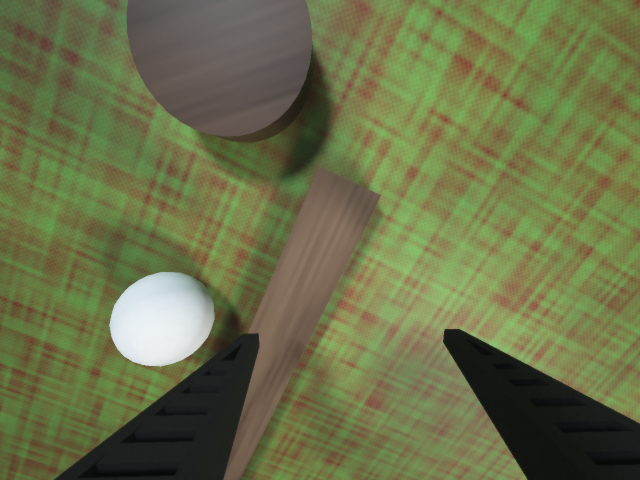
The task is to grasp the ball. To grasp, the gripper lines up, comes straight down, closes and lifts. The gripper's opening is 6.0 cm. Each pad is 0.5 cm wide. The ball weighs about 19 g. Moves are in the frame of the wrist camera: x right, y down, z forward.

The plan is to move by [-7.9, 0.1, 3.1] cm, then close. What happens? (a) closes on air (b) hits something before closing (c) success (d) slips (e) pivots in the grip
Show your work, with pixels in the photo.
Open fingertips: [94, 316] and [231, 313]
Their height above the table: 1.9 cm
Way in: clear.
The fingers overlap it by 2.0 cm from their tips.
Width at the pads: 3.8 cm
Once gripped, the pads press on it head-on.
Weight: about 19 g
Center of mass: [166, 316], 0.1 cm horizontally from the middle of where it's gripped
The pads can hold that.
Answer: c

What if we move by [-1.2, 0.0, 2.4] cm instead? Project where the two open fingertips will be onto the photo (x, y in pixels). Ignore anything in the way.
[243, 318] and [388, 314]

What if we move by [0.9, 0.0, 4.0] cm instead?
[298, 308] and [425, 305]
